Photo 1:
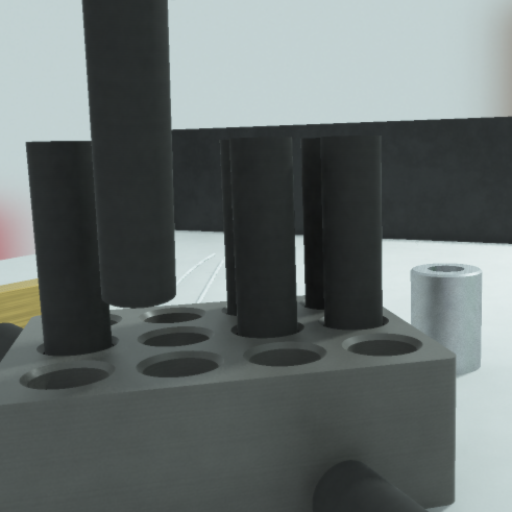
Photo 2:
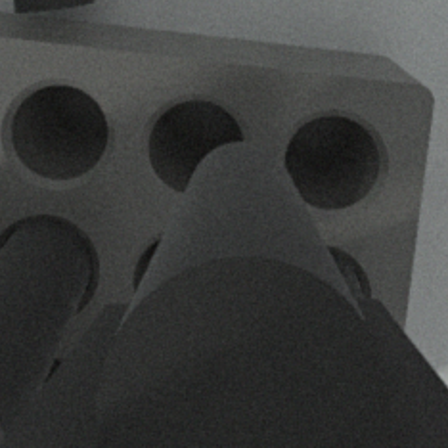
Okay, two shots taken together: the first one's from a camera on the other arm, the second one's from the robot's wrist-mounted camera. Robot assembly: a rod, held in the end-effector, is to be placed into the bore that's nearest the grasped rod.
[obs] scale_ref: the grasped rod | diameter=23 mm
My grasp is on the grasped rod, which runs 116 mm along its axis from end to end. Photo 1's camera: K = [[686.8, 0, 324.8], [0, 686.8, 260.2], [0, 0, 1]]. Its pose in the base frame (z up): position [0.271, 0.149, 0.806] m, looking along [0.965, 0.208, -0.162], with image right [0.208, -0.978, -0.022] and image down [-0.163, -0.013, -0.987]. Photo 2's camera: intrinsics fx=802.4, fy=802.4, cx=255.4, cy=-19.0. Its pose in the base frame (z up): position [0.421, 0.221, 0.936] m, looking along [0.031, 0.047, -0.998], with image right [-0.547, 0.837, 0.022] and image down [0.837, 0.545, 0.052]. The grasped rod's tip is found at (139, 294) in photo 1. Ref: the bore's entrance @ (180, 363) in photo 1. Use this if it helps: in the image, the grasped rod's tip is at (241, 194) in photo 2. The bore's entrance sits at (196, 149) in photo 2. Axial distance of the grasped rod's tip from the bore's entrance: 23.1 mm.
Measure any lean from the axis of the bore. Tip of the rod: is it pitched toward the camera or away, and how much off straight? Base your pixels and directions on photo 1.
Away, 9.8°
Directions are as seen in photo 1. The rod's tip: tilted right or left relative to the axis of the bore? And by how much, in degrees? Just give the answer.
left, 1.2°
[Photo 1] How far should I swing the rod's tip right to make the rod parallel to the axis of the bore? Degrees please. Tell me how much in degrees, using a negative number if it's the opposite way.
+1.2
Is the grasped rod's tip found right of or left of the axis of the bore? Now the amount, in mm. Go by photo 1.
left, 11.5 mm
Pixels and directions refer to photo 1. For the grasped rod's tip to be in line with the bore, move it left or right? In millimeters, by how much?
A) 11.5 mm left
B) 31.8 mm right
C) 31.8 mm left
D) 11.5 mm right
D
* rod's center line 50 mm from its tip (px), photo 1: (131, 136)
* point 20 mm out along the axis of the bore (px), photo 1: (177, 303)
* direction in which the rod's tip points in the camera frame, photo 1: [-0.04, 0.95, 0.32]
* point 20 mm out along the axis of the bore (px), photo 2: (191, 173)
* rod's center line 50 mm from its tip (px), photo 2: (241, 239)
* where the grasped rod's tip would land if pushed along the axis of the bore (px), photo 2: (240, 165)
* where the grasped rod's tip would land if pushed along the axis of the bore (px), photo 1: (144, 364)
